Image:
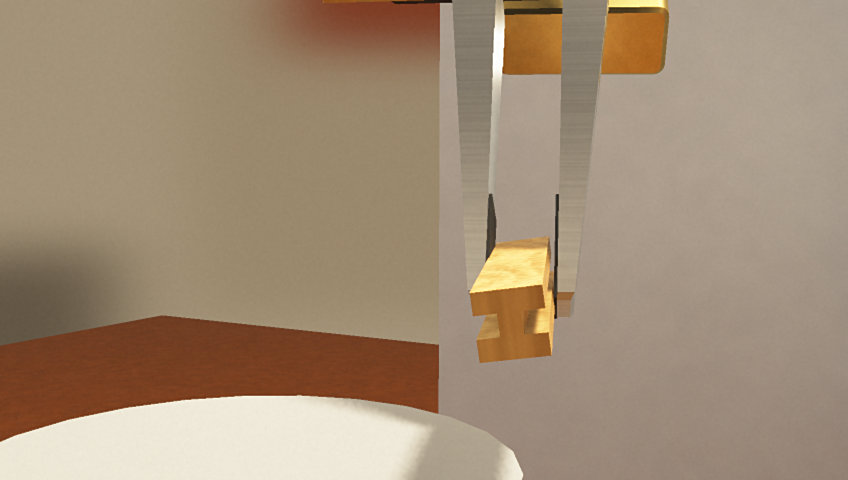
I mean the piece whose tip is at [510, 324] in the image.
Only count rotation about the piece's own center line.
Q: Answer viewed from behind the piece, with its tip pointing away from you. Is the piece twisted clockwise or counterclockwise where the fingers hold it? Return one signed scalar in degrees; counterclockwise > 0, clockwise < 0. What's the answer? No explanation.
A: -8.1

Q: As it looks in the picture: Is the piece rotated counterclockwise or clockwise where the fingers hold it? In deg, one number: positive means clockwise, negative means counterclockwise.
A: -8.1
